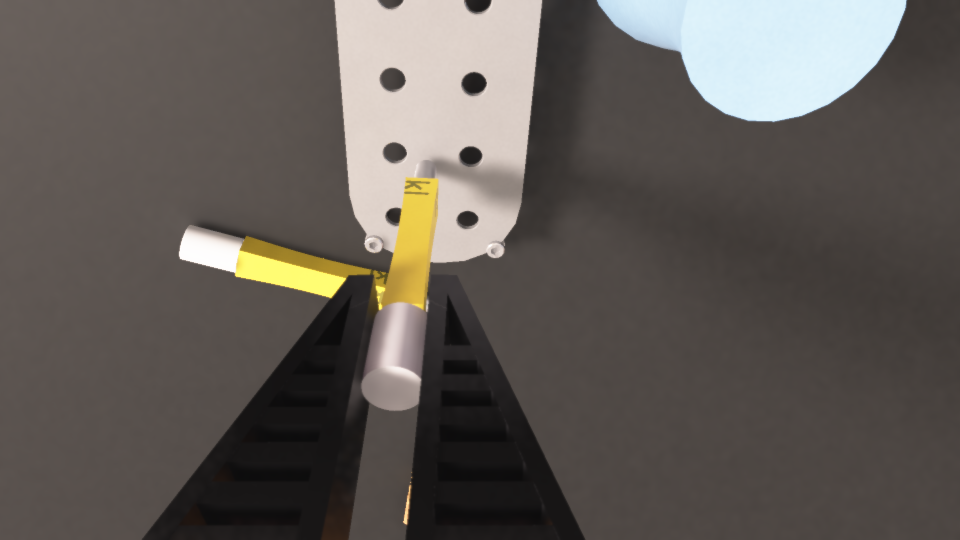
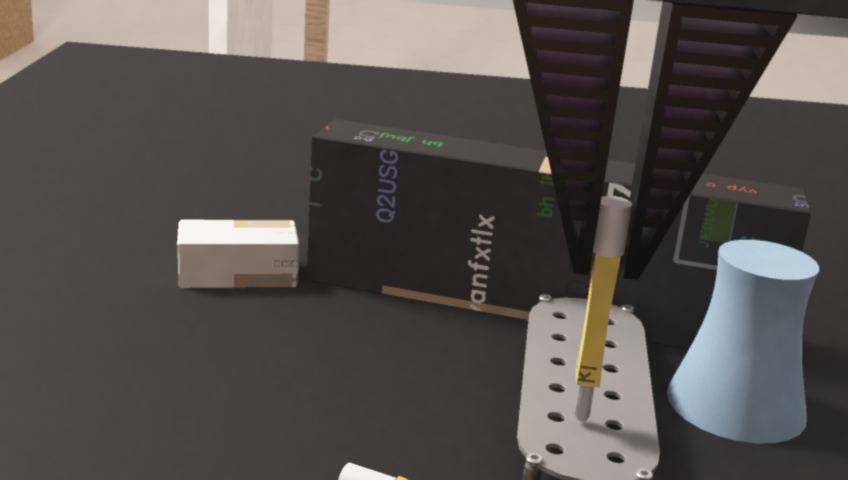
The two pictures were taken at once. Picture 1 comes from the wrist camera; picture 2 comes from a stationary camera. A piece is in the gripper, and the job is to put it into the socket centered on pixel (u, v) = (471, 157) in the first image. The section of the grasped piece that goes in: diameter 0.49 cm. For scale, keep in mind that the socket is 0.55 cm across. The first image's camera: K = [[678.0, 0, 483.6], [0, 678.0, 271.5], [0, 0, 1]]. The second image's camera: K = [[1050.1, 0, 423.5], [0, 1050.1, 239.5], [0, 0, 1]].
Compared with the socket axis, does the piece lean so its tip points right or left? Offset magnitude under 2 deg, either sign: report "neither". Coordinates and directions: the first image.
neither

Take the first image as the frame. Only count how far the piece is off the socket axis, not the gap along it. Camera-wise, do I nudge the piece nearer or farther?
nearer

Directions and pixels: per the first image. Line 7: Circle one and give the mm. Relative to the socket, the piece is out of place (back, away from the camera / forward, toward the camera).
Back, away from the camera, 2 mm
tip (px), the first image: (426, 166)
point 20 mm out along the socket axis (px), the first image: (469, 201)
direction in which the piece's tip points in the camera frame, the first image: [0.00, -0.60, 0.80]
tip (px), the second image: (581, 418)
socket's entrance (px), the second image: (614, 424)
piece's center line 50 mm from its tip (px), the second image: (604, 270)
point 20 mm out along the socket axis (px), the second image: (624, 368)
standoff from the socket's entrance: 0.002 m
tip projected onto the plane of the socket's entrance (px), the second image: (581, 423)
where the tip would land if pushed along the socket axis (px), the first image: (427, 162)
